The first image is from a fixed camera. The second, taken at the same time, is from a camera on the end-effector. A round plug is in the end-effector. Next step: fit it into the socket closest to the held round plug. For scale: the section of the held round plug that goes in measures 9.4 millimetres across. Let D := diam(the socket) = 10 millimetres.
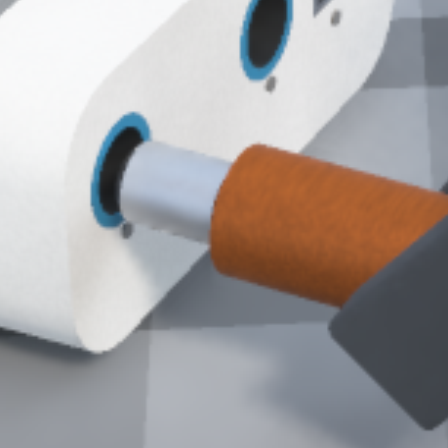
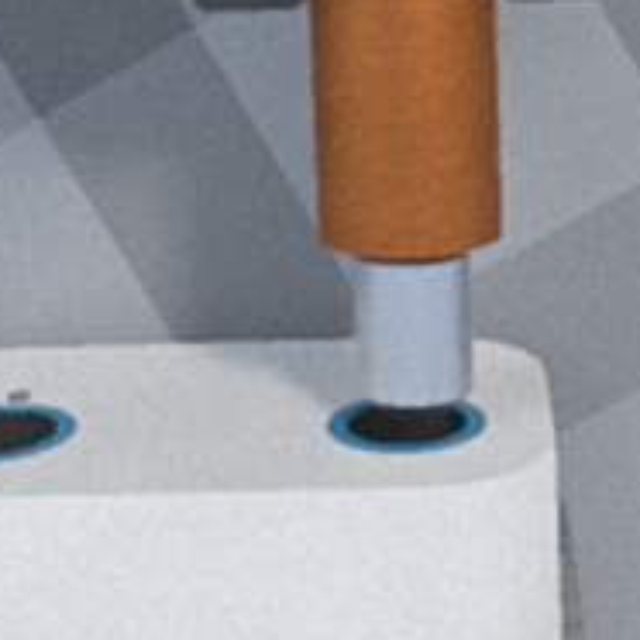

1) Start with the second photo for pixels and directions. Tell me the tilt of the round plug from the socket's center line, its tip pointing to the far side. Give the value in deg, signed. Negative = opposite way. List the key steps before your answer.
If it were straight, the round plug would be seen about 69° from end-on
It's seen about 71° from end-on
Its back end leans 71 - 69 = 2° to the far side, so its tip points to the near side
Answer: -2

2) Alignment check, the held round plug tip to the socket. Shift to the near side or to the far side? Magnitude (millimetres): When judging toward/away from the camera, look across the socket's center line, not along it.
0.0 mm

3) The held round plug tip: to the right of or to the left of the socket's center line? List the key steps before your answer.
Tip at (416,403), socket at (406,423)
Gap along the axis ≈ 1.7 mm
Pushed straight in, it lands at (417,422)
Its miss has a component of 11.0 px right
Scale that way ≈ 12.33 px/mm
Offset = 11.0 / 12.33 = 0.9 mm
Answer: right
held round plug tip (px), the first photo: (130,178)
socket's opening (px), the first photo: (121,170)
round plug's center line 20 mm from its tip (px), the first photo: (291,223)
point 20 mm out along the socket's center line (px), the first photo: (282,211)
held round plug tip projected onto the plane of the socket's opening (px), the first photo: (117,174)
